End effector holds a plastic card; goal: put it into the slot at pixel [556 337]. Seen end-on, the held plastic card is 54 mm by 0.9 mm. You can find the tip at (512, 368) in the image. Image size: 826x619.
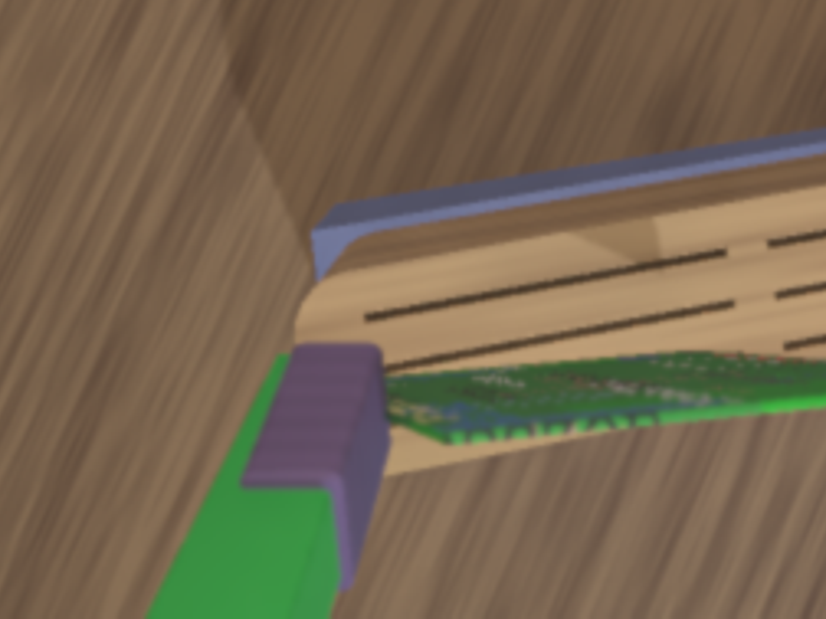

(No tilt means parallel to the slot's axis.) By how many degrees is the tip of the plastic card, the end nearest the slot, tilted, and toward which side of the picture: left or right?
15° to the left
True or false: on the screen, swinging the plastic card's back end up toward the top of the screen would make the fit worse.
True
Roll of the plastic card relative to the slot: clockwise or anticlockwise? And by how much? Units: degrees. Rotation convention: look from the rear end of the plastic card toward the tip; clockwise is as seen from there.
Clockwise, 8 degrees
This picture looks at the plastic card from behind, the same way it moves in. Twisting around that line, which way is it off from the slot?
Clockwise.
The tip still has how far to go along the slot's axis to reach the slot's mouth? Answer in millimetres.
Unclear from nearly end-on: probably 5 to 27 mm. A side view would settle it.
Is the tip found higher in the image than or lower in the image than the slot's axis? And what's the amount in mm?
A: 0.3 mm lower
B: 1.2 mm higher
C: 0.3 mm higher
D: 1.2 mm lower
D
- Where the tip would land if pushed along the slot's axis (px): (513, 346)
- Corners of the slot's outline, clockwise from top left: (377, 366), (726, 300), (728, 308), (378, 374)
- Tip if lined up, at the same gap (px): (557, 358)
